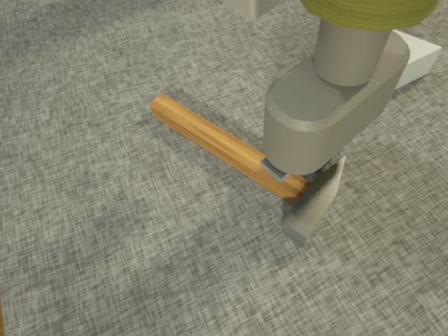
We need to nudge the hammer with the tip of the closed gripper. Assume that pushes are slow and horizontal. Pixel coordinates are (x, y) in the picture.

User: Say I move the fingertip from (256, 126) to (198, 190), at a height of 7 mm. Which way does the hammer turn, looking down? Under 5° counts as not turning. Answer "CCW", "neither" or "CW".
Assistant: CCW
